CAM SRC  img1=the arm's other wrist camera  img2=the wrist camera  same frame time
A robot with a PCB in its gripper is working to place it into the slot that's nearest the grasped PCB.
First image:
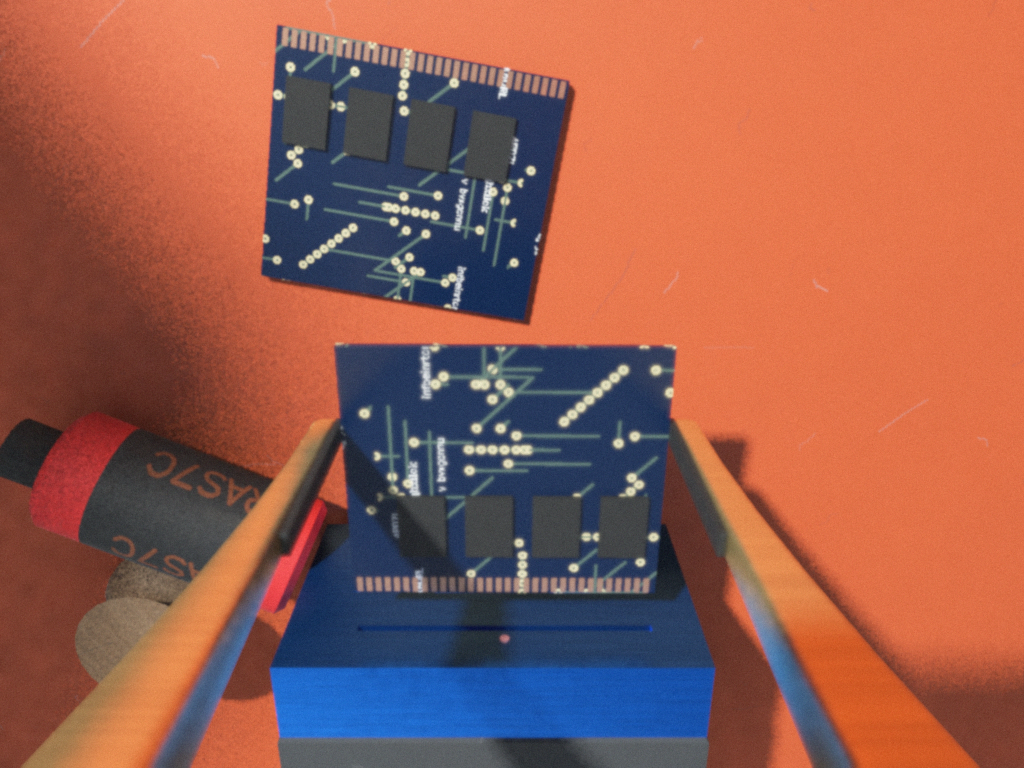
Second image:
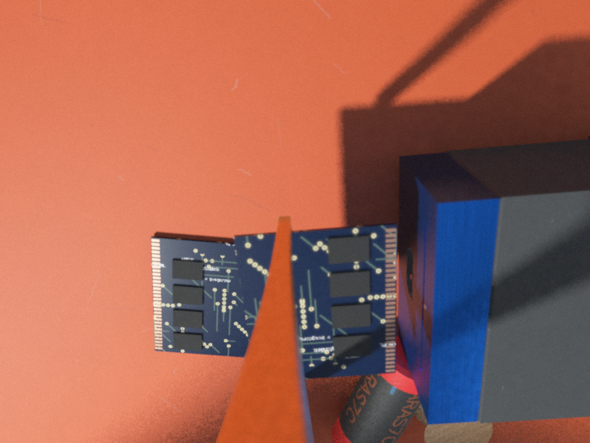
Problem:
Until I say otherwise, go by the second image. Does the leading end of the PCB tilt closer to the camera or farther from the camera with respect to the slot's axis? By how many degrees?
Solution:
1 deg farther

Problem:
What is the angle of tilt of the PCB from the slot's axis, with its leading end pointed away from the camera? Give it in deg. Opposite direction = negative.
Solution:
1

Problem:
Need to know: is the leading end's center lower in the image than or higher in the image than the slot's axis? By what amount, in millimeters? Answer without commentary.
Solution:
0.1 mm lower
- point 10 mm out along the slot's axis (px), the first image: (504, 591)
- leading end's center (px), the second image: (395, 303)
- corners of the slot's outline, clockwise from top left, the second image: (424, 221), (426, 223), (421, 370), (420, 366)
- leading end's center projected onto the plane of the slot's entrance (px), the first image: (504, 628)
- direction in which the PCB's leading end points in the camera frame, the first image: [-0.01, 0.93, 0.38]
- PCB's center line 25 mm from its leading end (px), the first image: (504, 491)
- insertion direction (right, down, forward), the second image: [1.00, -0.08, -0.03]
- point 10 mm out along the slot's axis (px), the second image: (396, 302)
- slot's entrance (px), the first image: (504, 628)
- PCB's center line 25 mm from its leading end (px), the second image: (329, 307)

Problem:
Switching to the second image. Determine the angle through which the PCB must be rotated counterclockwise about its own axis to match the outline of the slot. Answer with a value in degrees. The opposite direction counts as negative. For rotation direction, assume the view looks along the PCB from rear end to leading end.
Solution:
0
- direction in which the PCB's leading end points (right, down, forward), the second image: [1.00, -0.08, -0.02]
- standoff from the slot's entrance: 10.2 mm
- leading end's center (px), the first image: (504, 590)
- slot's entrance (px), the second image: (423, 301)
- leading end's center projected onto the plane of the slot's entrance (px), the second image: (423, 301)

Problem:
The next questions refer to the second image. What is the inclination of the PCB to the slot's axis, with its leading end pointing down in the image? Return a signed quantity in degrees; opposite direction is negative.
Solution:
0

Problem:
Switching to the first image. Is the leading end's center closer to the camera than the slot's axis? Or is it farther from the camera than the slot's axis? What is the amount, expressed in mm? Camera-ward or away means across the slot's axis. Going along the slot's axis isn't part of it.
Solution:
0.2 mm closer
